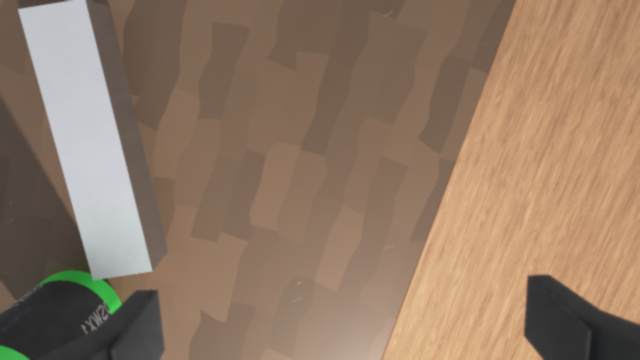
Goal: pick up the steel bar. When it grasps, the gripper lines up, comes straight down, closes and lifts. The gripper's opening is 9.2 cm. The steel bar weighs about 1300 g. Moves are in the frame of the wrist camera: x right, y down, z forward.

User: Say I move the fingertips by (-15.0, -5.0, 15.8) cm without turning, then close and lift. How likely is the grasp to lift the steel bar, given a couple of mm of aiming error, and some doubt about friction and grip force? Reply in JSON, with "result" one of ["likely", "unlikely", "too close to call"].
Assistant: {"result": "likely"}
